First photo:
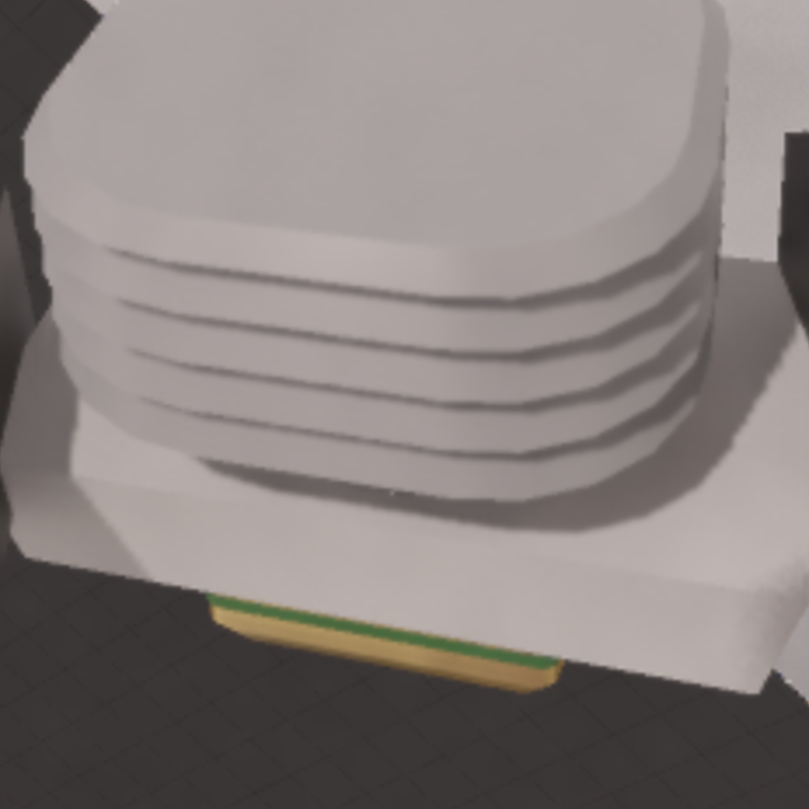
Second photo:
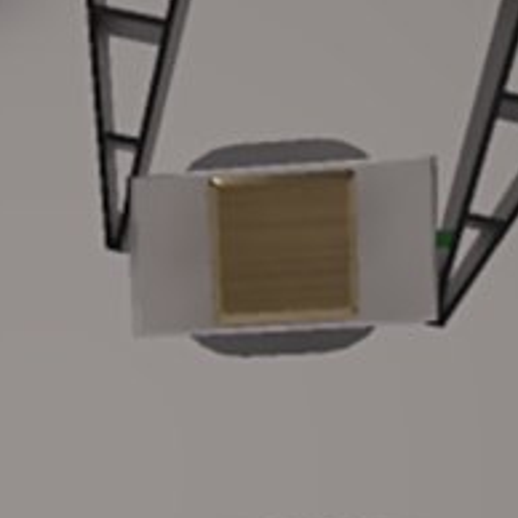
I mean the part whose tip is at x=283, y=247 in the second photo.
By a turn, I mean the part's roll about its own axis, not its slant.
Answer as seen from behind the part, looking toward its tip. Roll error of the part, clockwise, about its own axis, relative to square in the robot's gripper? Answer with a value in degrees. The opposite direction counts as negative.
16
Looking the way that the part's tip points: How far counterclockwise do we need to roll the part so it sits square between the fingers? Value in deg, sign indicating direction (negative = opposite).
16
